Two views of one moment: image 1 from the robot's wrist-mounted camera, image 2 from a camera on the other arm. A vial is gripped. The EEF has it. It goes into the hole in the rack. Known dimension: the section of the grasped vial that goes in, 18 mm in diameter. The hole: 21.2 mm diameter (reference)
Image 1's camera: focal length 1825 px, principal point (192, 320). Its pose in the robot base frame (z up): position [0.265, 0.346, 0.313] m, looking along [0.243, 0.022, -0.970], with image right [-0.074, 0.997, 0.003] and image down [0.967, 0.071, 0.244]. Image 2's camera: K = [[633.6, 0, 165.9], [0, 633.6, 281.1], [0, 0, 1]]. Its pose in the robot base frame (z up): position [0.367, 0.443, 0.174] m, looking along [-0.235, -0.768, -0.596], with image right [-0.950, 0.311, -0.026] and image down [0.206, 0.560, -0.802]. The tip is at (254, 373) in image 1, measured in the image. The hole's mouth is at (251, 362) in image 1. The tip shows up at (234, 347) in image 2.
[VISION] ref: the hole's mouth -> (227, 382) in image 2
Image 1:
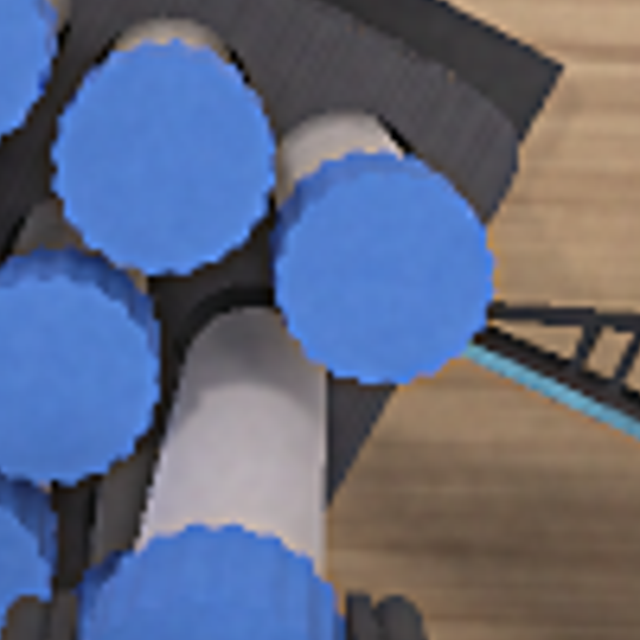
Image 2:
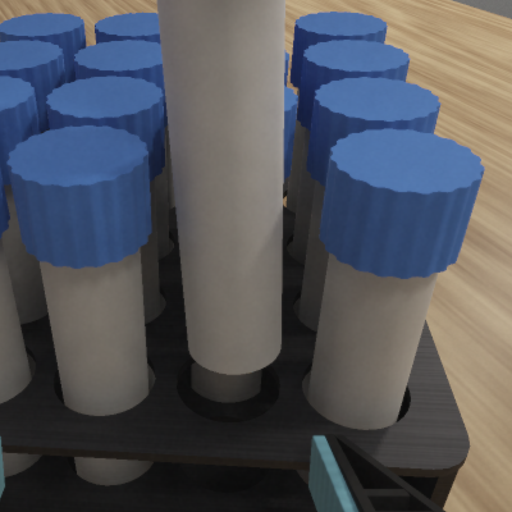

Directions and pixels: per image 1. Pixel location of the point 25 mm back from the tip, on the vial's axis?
(245, 441)
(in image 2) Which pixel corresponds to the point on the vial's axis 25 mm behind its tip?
(230, 236)
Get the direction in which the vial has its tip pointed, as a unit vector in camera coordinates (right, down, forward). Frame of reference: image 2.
[0.09, 0.83, 0.55]
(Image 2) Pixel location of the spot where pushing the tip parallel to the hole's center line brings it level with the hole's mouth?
(232, 381)
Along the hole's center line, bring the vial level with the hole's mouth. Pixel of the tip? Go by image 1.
(252, 354)
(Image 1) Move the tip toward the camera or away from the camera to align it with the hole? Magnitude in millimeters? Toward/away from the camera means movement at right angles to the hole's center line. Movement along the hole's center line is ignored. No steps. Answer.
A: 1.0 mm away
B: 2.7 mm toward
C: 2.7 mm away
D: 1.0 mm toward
A
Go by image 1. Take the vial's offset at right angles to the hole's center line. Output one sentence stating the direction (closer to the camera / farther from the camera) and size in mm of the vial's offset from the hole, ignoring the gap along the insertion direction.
The vial is 1.0 mm closer to the camera.
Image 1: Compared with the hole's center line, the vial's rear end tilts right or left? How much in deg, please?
5° left
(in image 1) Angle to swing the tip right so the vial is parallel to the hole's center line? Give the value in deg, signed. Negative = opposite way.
-5
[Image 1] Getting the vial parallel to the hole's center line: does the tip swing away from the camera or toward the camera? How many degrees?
1° away
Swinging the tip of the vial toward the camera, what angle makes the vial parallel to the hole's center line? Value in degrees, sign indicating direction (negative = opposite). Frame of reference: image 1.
-1
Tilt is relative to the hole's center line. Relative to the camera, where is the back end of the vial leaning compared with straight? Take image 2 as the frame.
Away from the camera
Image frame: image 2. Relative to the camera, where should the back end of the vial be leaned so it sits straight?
Toward the camera
